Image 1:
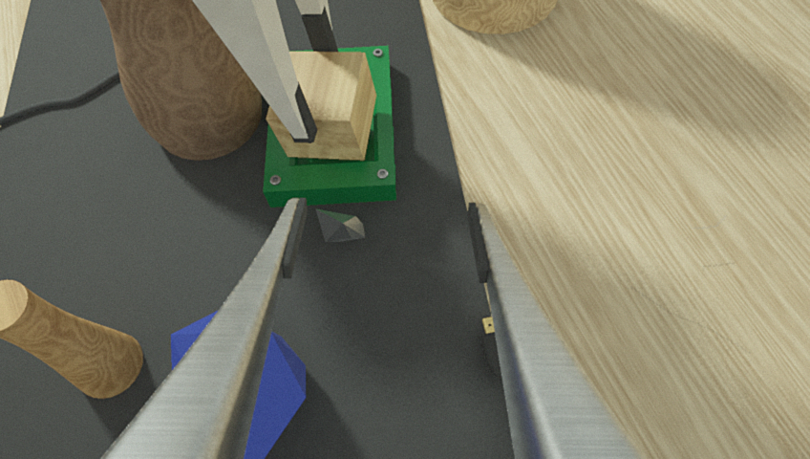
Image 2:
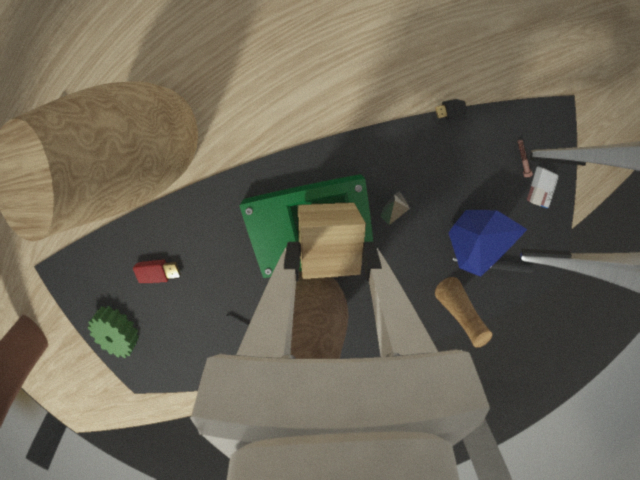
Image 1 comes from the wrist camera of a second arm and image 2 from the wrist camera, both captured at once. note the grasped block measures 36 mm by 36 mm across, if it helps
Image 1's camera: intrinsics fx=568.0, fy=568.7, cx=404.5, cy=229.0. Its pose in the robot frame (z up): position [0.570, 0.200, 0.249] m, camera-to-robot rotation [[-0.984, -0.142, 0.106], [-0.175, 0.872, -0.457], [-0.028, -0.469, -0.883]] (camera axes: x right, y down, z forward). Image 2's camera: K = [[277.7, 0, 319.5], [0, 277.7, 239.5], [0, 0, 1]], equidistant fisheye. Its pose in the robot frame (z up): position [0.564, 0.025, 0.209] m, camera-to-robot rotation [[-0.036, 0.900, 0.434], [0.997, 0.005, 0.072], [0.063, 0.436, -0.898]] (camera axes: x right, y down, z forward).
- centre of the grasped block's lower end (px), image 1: [332, 125]
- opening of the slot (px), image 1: [334, 127]
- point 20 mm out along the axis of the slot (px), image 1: [328, 99]
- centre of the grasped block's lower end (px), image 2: [326, 228]
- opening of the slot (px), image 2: [322, 226]
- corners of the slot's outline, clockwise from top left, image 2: [289, 207], [344, 195], [352, 244], [301, 255]
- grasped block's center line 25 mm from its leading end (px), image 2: [331, 248]
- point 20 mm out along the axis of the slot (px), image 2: [324, 239]
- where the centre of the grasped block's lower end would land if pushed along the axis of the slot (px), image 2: [325, 226]
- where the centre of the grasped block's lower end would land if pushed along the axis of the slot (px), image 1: [334, 131]

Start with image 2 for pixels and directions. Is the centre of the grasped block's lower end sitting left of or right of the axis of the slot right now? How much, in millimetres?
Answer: right, 2.1 mm

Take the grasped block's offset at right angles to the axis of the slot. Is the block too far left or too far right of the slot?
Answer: right

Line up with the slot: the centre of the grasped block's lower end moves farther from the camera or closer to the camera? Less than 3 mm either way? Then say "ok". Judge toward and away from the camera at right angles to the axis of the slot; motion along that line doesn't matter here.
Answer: ok

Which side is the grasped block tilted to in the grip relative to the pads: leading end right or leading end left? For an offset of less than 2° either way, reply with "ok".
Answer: left

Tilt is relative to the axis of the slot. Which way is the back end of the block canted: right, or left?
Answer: It's canted right.

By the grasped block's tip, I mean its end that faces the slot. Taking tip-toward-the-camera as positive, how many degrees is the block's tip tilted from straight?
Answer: 6 degrees

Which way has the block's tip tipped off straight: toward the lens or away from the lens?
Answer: Toward the lens, by 6°.

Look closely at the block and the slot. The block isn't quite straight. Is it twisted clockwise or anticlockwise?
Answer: clockwise
